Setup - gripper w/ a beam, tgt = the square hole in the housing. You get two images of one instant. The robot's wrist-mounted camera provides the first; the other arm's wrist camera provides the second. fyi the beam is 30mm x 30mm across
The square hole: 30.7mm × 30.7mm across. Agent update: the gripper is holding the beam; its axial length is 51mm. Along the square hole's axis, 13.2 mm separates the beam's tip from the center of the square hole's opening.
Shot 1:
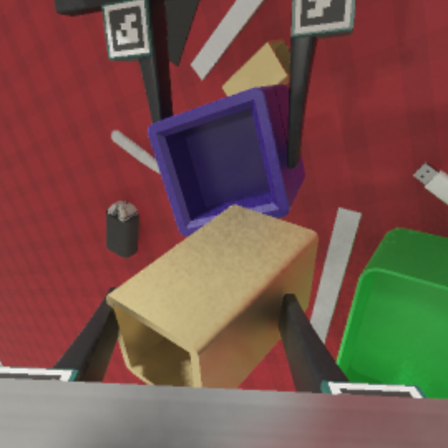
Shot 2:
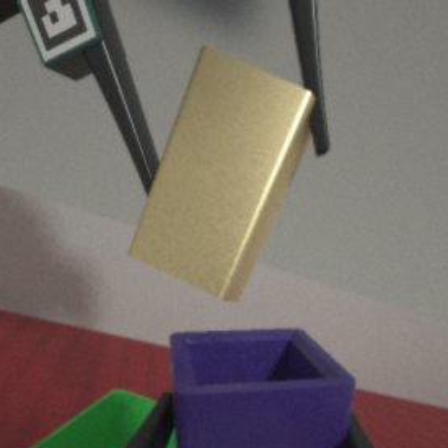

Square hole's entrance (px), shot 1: [216, 170]
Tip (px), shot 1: [269, 257]
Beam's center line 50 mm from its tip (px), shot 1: [159, 357]
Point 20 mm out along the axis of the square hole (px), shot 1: [197, 184]
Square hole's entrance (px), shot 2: [251, 353]
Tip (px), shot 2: [188, 280]
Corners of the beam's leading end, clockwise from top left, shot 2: [124, 253], [160, 265], [239, 302], [225, 301]
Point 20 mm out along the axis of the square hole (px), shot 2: [254, 274]
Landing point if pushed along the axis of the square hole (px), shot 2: [189, 323]
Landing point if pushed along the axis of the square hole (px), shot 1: [276, 243]
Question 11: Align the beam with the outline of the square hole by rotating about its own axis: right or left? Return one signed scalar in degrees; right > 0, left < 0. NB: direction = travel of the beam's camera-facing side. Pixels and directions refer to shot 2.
21
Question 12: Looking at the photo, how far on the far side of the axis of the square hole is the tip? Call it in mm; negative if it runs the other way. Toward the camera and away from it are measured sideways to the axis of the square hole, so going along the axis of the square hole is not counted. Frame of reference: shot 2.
27
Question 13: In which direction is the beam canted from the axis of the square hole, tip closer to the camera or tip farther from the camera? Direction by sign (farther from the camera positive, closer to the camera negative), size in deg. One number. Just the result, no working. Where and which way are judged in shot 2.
-10
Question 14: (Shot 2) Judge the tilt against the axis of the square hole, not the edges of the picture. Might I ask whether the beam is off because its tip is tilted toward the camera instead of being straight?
Yes
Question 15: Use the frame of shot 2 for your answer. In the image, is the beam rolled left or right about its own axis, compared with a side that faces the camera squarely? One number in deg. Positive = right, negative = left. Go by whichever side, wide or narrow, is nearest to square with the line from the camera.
-14
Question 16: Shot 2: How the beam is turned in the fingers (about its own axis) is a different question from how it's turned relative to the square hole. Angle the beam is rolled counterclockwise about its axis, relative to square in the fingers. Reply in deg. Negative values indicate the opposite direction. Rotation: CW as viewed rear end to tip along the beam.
6
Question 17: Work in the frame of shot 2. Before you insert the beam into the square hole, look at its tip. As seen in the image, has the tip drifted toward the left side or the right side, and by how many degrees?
The left side, 24 degrees
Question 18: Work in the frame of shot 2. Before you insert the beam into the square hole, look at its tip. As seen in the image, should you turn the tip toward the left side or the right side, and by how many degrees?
The right side, 24 degrees
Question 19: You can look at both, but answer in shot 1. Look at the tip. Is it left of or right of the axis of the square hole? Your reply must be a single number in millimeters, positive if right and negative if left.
22
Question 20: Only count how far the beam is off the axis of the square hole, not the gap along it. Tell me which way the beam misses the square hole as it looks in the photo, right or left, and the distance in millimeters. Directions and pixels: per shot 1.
Right, 22 millimeters
